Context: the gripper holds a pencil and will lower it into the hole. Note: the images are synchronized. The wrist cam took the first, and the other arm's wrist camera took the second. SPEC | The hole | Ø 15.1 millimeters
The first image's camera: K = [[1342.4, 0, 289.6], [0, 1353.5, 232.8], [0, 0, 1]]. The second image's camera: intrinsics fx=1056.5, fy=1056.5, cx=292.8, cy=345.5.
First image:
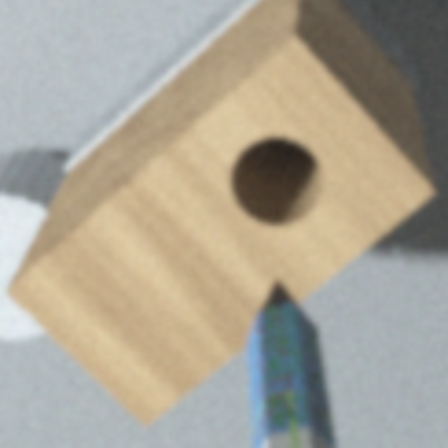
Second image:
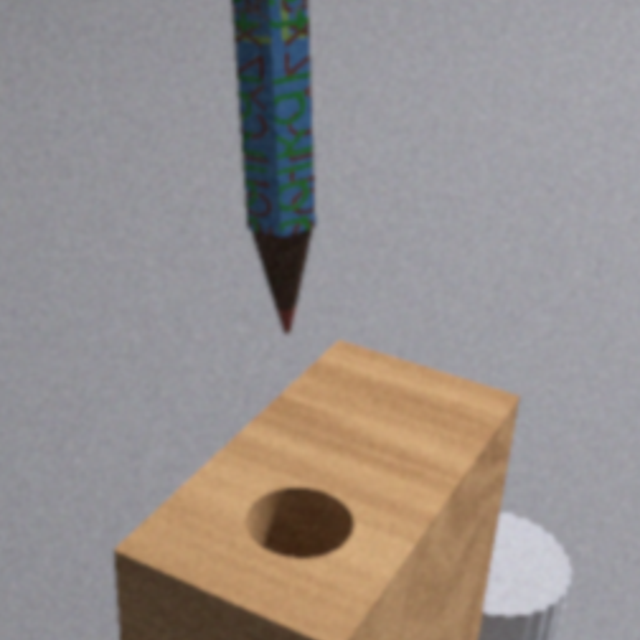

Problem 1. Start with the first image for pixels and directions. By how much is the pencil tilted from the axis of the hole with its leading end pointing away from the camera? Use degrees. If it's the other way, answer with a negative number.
-1

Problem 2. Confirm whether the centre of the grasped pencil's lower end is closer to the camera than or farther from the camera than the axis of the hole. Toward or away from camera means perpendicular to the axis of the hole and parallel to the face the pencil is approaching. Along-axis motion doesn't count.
Farther
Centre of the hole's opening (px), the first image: (276, 181)
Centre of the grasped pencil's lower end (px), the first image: (277, 283)
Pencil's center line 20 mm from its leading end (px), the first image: (284, 347)
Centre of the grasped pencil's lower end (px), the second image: (287, 331)
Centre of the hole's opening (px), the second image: (299, 521)
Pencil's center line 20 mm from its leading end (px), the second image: (280, 188)
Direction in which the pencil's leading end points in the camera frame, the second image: [0.04, 0.86, 0.52]
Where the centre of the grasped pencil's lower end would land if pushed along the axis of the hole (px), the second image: (281, 497)
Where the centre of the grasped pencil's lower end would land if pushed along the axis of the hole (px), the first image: (282, 214)
